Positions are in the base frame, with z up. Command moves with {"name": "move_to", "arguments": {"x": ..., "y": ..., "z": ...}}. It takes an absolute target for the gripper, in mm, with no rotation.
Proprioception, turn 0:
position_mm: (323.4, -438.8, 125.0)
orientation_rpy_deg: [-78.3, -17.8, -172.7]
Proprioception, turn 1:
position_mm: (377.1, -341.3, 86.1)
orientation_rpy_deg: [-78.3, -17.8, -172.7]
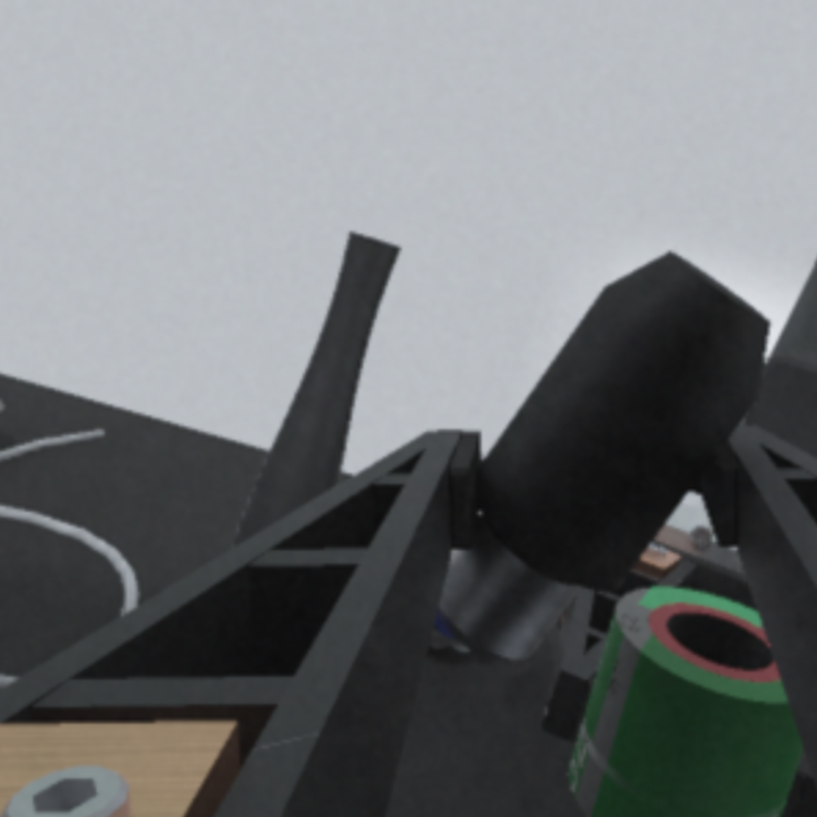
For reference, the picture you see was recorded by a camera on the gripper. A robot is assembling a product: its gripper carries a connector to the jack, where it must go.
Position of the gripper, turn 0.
(323.4, -438.8, 125.0)
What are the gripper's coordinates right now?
(377.1, -341.3, 86.1)
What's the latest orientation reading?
[-78.3, -17.8, -172.7]
